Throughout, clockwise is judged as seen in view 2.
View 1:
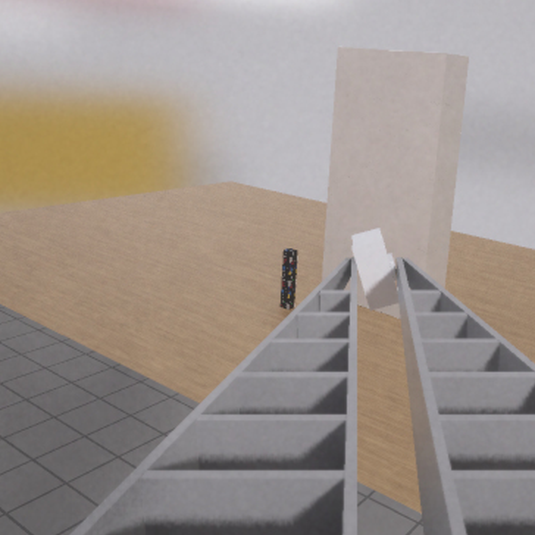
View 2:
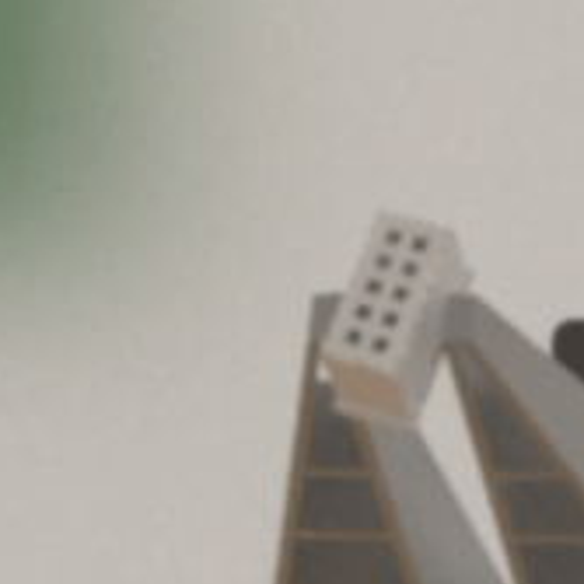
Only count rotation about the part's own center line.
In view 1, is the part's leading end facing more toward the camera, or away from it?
Away

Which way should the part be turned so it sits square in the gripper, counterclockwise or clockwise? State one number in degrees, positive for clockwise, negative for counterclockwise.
-15.4

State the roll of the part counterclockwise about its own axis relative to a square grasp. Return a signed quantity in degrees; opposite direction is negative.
-15.4
